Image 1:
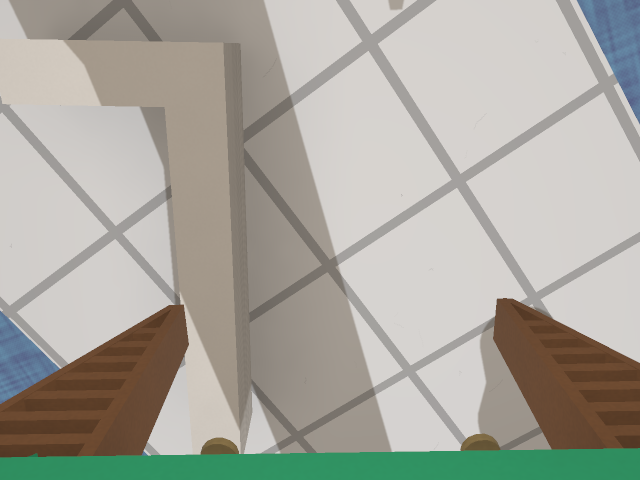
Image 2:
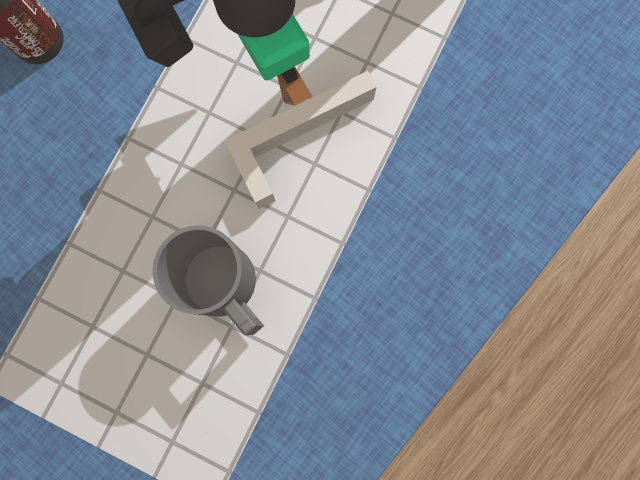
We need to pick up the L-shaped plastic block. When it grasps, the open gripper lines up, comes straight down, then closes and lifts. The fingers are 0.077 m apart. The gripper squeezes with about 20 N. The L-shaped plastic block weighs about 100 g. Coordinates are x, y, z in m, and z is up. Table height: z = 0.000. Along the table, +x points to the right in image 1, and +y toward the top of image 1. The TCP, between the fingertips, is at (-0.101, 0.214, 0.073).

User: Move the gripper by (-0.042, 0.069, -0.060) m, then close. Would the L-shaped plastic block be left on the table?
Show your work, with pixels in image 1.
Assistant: Open fingertips: (80, 34) and (325, 27)
Their height above the table: 0.012 m
Way in: a finger hits the L-shaped plastic block at (53, 54).
Answer: Yes.

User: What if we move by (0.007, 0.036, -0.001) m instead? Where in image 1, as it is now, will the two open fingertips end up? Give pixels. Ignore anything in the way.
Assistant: (202, 182) and (540, 173)

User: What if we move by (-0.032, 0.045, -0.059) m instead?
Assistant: (123, 114) and (358, 108)

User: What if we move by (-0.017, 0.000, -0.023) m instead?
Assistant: (147, 286) and (412, 280)

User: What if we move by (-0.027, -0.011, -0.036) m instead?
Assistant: (134, 298) and (373, 293)

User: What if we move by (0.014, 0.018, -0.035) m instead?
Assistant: (255, 215) and (513, 208)

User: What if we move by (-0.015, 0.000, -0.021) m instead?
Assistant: (153, 288) and (420, 282)

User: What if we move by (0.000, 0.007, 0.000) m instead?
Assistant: (184, 300) and (498, 293)
